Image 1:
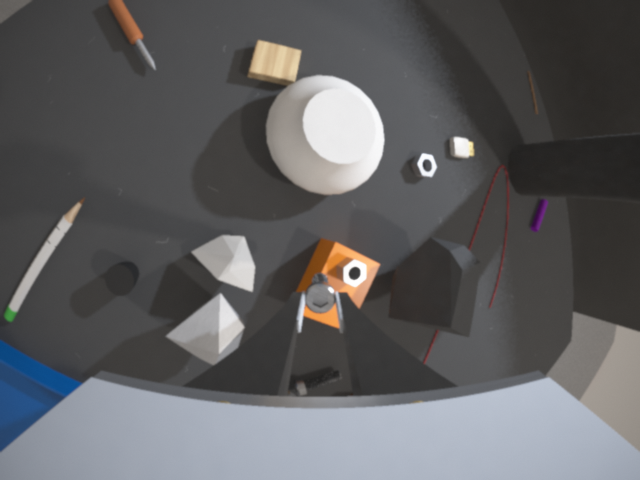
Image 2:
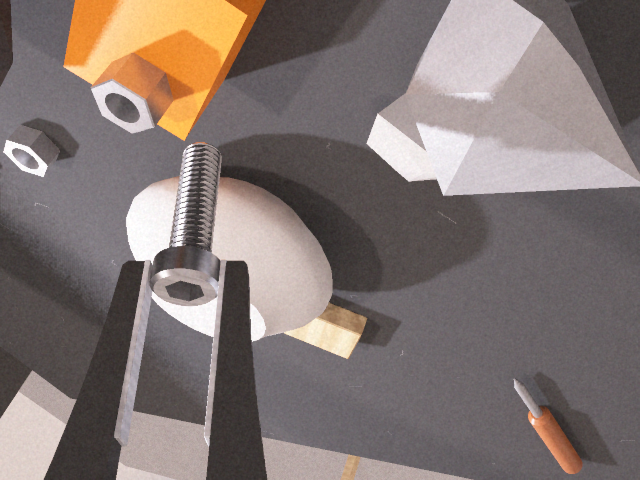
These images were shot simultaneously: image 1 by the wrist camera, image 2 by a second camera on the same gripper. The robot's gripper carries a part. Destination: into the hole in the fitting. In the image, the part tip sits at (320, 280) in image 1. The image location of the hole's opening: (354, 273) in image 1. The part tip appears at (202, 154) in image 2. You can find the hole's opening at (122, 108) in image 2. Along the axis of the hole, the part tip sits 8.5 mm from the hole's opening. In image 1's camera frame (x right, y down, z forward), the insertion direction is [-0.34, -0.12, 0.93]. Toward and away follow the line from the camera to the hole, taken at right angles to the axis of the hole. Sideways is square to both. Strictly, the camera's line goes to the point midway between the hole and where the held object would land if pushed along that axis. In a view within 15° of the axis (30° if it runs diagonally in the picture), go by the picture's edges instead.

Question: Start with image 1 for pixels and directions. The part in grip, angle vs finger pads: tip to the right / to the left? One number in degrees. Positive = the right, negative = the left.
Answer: 0
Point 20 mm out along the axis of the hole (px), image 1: (369, 279)
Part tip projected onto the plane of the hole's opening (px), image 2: (216, 132)
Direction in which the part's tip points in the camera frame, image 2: [0.00, -0.81, 0.58]
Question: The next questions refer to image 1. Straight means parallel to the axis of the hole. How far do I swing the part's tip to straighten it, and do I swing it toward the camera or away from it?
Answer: 17°, toward the camera
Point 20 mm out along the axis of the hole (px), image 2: (83, 159)
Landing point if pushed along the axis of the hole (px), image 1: (315, 277)
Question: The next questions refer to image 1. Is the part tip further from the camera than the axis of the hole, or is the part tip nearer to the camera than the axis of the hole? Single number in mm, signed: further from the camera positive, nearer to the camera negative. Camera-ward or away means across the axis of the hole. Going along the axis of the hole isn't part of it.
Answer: -24.1
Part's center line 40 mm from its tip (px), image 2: (185, 289)
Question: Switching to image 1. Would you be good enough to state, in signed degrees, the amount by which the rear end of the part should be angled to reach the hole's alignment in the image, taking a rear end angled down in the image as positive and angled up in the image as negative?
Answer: -10°
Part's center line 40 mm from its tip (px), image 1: (320, 299)
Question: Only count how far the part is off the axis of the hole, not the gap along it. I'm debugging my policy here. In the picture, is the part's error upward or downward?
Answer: Downward
